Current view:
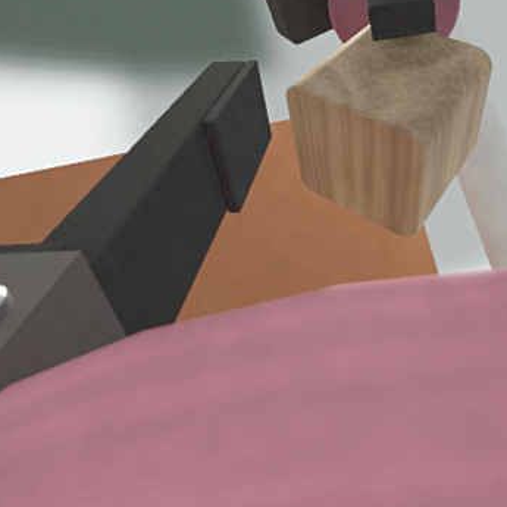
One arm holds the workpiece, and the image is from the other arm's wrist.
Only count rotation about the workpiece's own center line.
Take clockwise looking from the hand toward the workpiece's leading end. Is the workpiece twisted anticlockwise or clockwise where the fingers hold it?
Anticlockwise
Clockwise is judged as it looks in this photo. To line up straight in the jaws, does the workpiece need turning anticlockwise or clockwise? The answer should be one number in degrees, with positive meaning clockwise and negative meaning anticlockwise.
-10
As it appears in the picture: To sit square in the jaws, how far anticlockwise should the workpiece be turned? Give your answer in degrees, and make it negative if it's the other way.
10
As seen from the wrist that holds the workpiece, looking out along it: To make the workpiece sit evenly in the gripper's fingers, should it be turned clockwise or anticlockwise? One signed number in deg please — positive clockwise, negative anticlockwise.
10
